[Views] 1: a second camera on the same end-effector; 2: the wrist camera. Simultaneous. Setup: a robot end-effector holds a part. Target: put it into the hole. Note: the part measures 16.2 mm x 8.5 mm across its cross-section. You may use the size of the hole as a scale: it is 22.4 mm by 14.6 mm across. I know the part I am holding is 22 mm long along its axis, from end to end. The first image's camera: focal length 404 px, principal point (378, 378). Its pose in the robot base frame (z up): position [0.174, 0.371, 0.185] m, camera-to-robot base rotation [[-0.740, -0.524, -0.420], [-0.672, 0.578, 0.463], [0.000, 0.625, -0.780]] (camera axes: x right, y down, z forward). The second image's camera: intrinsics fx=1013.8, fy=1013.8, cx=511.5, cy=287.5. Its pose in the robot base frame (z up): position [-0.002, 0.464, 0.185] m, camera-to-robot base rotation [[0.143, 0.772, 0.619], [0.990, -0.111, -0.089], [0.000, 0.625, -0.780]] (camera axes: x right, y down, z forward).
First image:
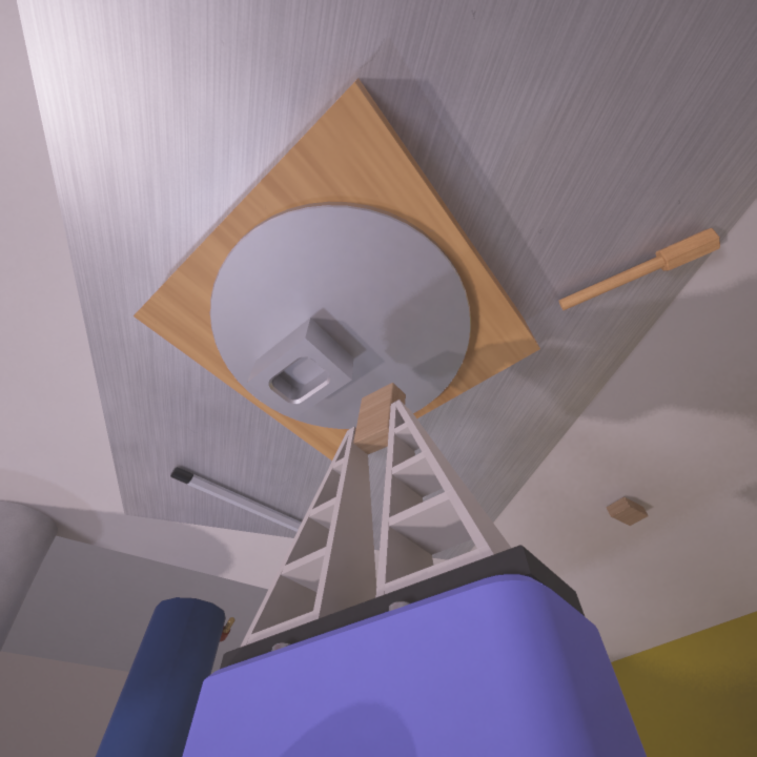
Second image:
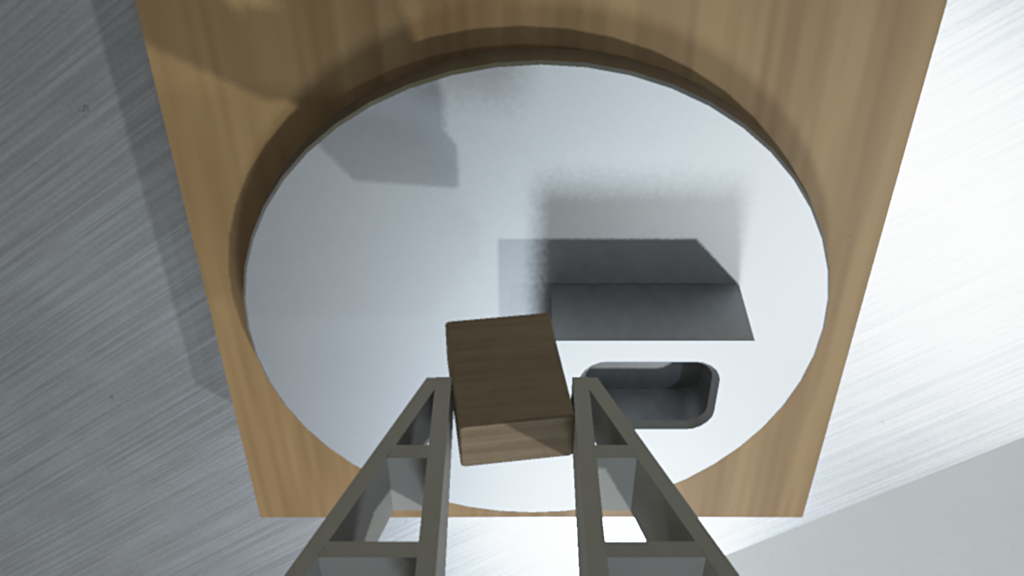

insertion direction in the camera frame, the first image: [0.00, -0.63, 0.78]
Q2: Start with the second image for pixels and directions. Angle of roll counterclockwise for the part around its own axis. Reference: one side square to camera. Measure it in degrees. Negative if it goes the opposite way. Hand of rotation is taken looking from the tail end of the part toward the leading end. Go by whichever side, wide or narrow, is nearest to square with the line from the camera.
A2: -8
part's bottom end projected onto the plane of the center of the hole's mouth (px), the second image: (498, 300)
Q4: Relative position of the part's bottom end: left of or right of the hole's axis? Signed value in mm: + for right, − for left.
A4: -24.1
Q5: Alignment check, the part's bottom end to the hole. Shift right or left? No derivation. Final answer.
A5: right
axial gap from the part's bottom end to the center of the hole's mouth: 9.0 mm
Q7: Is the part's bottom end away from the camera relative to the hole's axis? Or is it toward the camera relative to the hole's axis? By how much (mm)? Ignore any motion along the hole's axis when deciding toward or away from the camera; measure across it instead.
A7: toward, 24.5 mm
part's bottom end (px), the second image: (497, 336)
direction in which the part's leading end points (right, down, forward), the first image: [0.11, -0.69, 0.72]
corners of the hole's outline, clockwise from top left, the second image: (586, 366), (715, 366), (705, 425), (582, 425)
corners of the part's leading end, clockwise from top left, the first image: (361, 398), (393, 381), (406, 394), (374, 410)
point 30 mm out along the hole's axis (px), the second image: (667, 534)
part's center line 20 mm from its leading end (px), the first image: (378, 436)
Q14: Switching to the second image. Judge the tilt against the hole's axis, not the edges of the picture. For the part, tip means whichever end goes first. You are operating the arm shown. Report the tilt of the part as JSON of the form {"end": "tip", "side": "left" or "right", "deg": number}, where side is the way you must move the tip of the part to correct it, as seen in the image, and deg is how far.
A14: {"end": "tip", "side": "right", "deg": 8}
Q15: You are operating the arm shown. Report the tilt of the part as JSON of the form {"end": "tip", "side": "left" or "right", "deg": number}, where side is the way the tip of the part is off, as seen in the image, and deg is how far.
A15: {"end": "tip", "side": "left", "deg": 8}
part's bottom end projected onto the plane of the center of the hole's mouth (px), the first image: (383, 381)
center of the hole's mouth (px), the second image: (647, 396)
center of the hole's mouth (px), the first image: (299, 381)
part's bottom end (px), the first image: (383, 396)
